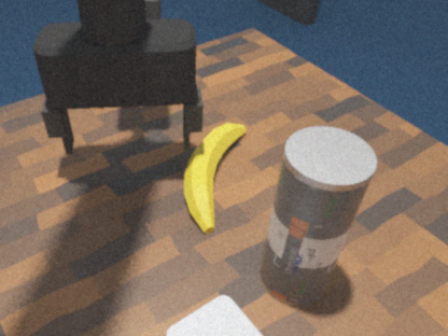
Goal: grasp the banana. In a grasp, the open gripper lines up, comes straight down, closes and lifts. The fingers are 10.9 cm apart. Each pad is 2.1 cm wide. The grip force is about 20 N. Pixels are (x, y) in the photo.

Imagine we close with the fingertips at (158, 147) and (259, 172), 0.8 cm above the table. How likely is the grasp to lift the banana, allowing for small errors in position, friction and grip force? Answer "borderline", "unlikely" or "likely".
likely
